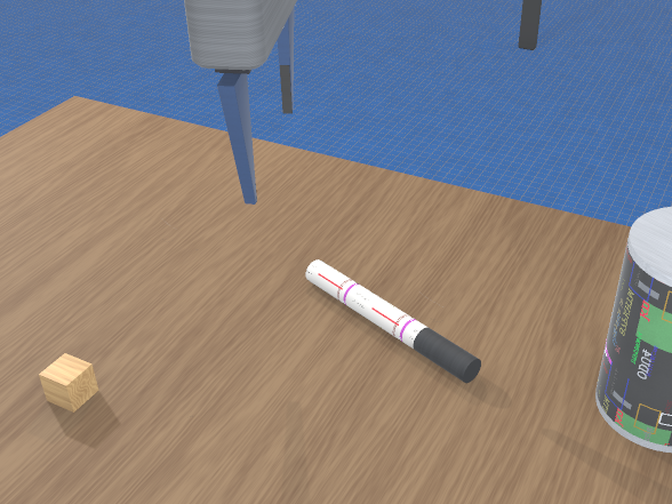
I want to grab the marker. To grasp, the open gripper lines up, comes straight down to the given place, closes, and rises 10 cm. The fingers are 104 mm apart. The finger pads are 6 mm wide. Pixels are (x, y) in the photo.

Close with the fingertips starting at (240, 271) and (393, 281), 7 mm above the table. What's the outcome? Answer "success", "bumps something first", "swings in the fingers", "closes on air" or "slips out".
slips out
